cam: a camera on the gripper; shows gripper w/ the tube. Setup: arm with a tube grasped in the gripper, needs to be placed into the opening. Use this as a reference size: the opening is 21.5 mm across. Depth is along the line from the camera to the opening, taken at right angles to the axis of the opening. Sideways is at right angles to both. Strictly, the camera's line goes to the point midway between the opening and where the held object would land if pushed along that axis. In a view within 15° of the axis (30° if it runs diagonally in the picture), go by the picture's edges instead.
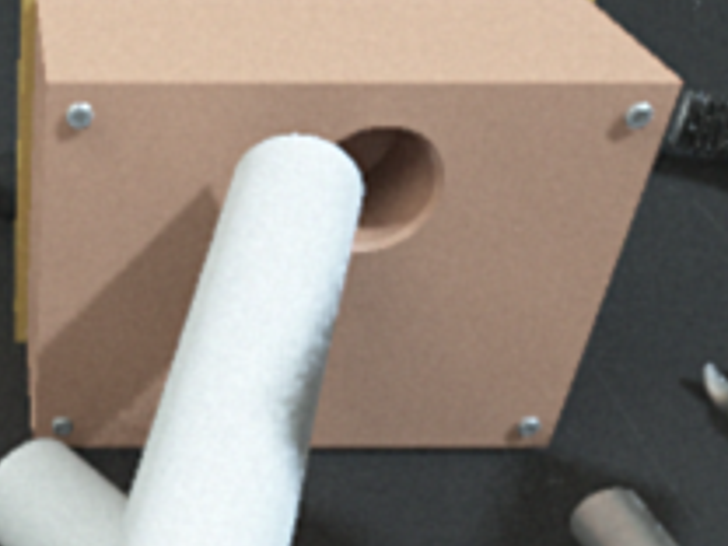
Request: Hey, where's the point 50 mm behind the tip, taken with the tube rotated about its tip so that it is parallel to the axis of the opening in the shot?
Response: x=373, y=363
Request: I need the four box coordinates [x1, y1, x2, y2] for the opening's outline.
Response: [309, 132, 437, 245]
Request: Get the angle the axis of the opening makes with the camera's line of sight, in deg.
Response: 32°
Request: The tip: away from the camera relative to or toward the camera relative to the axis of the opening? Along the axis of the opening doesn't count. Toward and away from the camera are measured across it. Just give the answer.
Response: Toward
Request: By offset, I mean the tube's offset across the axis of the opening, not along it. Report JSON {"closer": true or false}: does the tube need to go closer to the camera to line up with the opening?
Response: {"closer": false}
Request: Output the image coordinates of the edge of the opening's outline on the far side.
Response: x=395, y=237
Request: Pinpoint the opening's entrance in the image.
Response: x=373, y=190
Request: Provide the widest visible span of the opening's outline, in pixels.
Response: 134 px
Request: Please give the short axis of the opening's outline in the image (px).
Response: 106 px
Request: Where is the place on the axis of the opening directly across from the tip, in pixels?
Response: x=380, y=204
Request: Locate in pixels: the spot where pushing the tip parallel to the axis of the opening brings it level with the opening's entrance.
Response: x=290, y=176
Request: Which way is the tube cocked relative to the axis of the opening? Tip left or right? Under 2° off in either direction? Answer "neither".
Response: Right
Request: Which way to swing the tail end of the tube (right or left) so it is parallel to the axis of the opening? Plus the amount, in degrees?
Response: Right, 22°
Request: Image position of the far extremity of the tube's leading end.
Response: x=320, y=237
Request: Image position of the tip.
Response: x=296, y=189
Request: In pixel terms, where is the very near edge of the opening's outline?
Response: x=349, y=141
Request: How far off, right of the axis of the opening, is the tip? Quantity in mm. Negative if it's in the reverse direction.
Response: -10.9
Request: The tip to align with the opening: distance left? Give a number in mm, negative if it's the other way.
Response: -10.9
